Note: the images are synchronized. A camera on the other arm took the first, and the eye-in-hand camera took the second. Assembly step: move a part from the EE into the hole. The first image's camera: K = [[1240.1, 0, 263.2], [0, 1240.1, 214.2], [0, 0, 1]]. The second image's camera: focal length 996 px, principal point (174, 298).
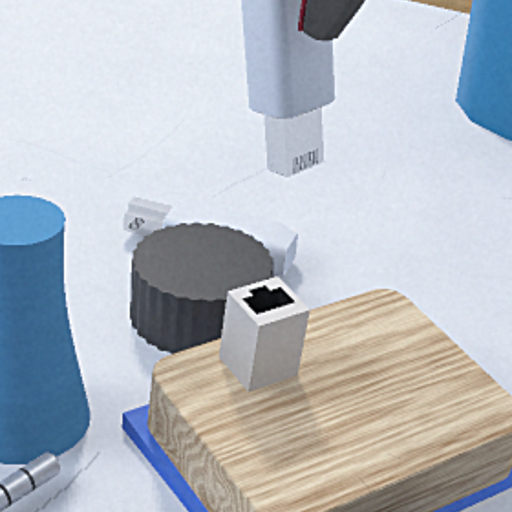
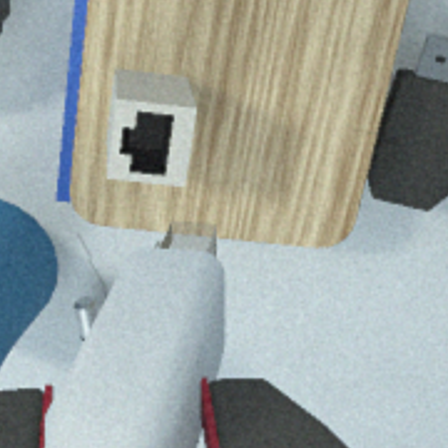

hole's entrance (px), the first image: (268, 300)
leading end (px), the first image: (296, 166)
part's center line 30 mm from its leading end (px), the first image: (288, 40)
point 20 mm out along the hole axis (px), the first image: (279, 236)
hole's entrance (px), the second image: (151, 144)
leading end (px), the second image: (194, 257)
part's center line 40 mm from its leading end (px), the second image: (134, 412)
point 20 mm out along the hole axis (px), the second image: (157, 182)
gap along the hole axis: 43.8 mm
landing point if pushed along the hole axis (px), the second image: (174, 158)
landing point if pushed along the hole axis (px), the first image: (271, 313)

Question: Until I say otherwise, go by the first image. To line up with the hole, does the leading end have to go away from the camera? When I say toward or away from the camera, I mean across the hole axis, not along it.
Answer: yes

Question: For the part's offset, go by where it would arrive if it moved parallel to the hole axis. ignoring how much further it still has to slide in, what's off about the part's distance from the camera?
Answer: it's too close

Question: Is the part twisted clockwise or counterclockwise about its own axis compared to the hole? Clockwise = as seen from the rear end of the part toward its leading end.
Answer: counterclockwise

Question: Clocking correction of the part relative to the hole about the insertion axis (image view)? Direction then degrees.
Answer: CW 9 deg

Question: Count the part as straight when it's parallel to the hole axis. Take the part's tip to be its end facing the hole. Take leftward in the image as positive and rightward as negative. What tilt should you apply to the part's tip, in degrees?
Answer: 12°

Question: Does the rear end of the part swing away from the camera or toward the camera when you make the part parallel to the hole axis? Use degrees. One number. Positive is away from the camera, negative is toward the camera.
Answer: -9

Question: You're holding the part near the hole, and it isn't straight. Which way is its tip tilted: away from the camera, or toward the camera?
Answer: toward
